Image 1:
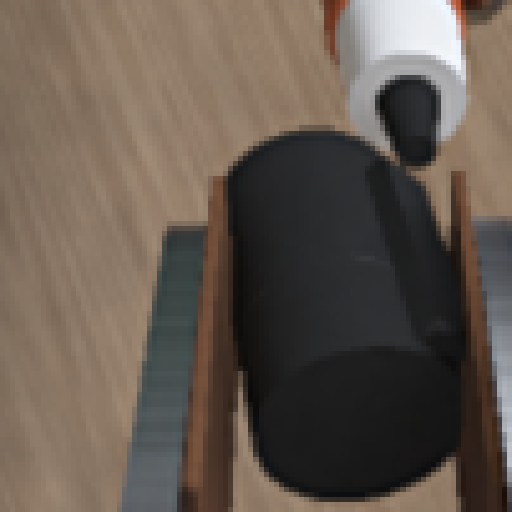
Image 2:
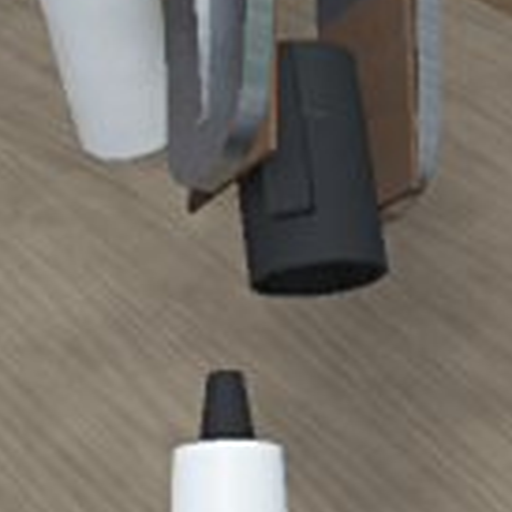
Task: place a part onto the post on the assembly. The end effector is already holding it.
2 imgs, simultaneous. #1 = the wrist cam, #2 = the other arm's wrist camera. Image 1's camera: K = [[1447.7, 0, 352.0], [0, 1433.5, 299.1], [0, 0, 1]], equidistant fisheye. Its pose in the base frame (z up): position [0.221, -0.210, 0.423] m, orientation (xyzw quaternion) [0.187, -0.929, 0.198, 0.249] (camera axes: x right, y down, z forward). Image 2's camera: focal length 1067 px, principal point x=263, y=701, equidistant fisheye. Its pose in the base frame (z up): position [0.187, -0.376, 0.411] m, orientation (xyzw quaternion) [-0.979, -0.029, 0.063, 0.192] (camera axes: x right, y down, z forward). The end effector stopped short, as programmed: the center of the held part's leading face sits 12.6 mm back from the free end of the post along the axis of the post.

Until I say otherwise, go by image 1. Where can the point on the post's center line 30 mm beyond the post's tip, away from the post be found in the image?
x=450, y=349
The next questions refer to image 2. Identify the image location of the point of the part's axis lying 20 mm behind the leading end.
x=299, y=137
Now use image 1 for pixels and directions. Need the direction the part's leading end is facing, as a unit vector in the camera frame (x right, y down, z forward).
[-0.17, -0.64, 0.75]
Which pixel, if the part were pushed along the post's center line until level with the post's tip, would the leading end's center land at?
x=302, y=128
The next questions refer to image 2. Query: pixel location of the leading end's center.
x=319, y=280
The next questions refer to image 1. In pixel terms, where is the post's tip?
x=416, y=152
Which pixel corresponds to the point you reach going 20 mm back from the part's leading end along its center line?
x=340, y=342
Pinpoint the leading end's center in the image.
x=306, y=203
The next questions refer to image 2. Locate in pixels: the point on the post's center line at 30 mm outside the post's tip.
x=219, y=151
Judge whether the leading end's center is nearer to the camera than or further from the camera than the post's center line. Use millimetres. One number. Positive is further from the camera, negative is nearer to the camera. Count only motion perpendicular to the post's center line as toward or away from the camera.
2.7
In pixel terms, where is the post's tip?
x=225, y=373
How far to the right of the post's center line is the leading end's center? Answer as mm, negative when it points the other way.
12.0
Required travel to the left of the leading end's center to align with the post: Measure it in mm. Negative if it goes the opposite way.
12.0
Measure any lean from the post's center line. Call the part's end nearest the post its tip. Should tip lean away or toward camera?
toward
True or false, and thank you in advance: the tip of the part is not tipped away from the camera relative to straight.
False
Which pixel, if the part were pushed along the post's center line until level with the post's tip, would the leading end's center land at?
x=323, y=375
